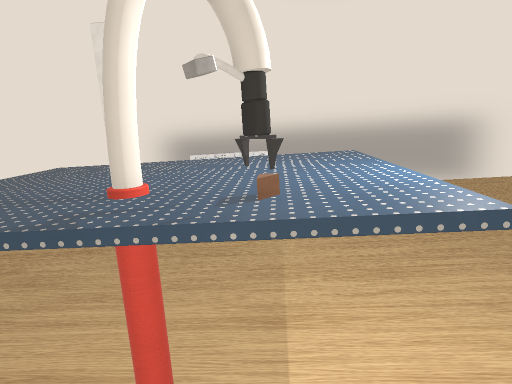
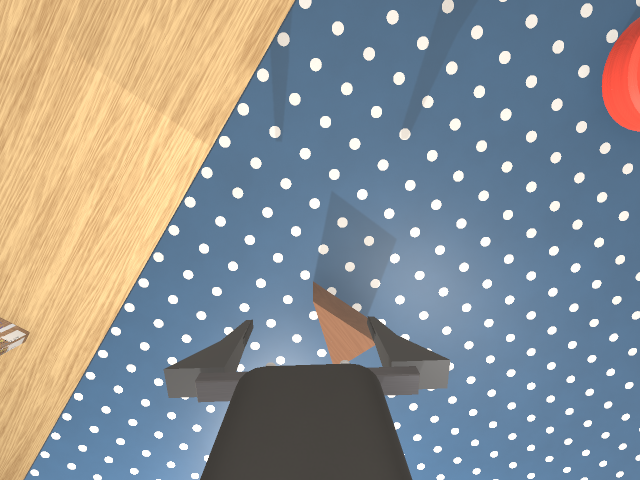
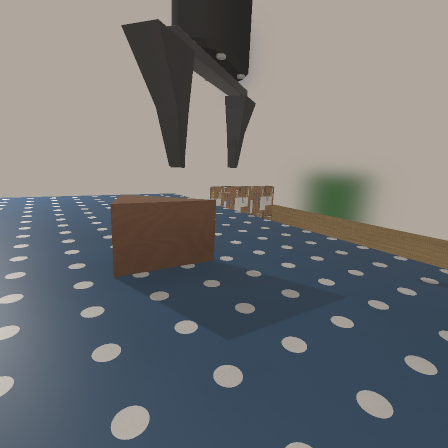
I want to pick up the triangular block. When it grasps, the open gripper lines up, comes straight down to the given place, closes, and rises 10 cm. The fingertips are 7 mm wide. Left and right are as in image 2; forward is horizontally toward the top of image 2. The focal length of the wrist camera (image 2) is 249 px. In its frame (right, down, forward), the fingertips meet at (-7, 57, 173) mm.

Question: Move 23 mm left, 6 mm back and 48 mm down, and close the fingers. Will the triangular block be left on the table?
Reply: Yes.
